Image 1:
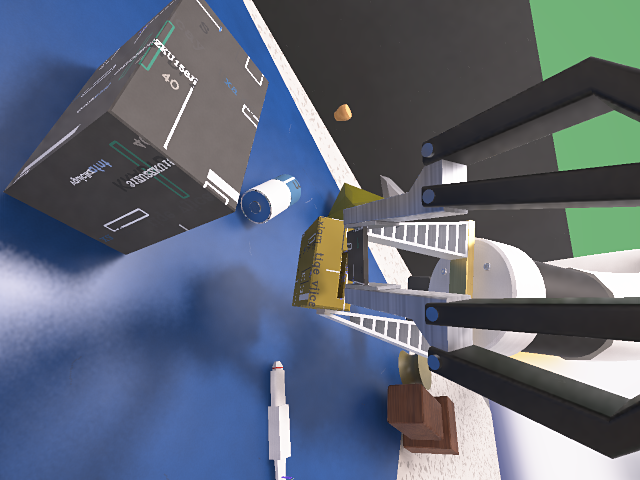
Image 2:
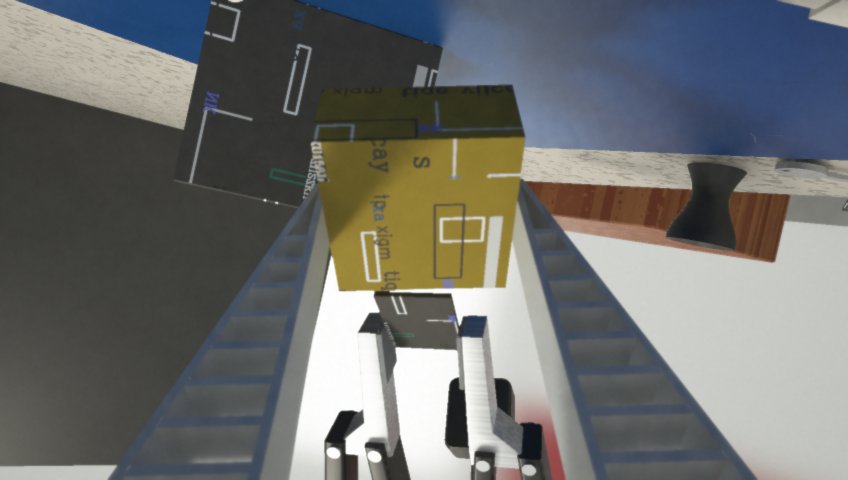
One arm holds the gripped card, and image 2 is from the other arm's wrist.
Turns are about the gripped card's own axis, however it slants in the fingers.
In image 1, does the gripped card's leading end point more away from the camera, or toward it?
away

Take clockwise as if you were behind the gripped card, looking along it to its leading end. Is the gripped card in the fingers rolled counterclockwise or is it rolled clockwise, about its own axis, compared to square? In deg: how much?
0°
